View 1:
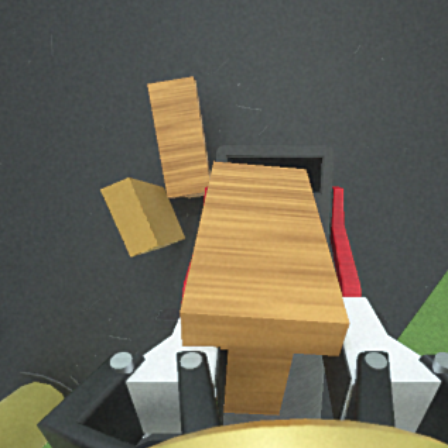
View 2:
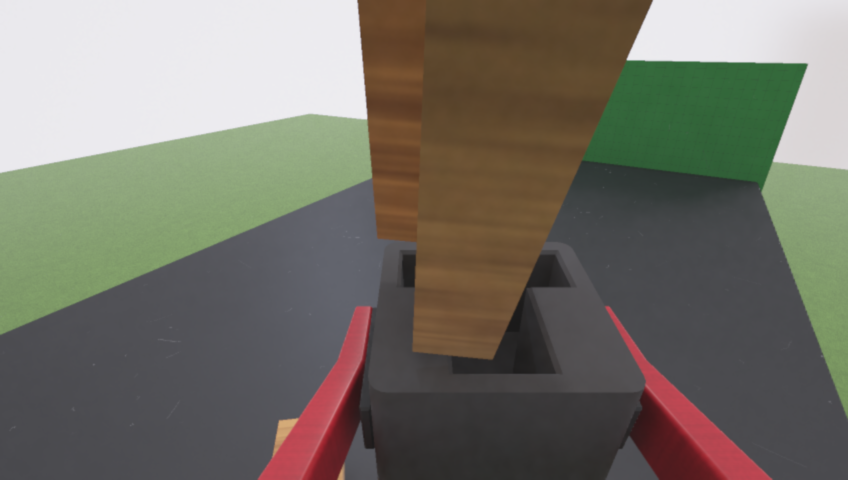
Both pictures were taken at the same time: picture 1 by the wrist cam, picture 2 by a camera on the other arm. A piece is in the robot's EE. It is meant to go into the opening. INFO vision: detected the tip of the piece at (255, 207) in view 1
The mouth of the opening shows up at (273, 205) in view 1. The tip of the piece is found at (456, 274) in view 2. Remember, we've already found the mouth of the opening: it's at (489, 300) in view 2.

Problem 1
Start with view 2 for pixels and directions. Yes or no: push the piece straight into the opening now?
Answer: No. Tilt the piece's tail end 5.0° left and 21.3° away from the camera, pivoting on its leading end. Twist it 5.0° counterclockwise, as seen from its tail end. Shift the piece 7.9 mm right and 1.5 mm away from the camera. Then push it straight in.
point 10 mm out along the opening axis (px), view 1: (274, 207)
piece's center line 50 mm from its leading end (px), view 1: (256, 277)
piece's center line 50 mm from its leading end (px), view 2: (495, 60)
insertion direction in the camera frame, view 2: [0.00, 0.84, 0.54]
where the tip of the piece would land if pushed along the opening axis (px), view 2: (454, 301)
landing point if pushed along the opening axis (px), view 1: (256, 206)

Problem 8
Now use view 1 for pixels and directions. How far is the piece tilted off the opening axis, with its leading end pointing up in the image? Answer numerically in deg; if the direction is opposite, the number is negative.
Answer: 21.8

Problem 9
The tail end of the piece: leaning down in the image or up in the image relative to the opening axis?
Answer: down
